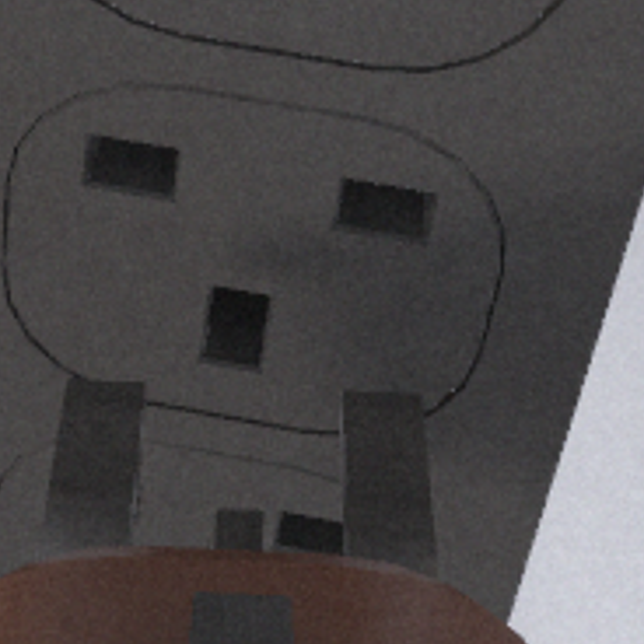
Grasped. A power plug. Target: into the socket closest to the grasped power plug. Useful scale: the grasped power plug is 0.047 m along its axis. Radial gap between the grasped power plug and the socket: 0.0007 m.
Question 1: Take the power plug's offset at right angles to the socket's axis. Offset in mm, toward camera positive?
-10 mm
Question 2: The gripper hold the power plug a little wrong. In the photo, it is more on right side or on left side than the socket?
Right side
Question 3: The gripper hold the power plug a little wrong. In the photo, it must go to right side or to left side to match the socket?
Left side
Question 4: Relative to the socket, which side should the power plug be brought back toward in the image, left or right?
Left
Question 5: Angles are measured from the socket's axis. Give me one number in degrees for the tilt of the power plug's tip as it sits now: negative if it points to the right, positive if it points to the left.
+5°
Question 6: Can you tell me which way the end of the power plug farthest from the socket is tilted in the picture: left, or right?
Right
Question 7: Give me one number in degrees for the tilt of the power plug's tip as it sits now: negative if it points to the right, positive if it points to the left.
+5°
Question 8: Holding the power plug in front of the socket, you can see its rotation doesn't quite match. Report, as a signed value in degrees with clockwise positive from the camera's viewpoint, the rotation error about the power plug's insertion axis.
-5 degrees
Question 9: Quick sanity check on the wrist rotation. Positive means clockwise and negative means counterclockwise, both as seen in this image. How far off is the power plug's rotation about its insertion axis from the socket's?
-5°
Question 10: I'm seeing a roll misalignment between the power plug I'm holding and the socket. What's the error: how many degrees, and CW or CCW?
5° CCW
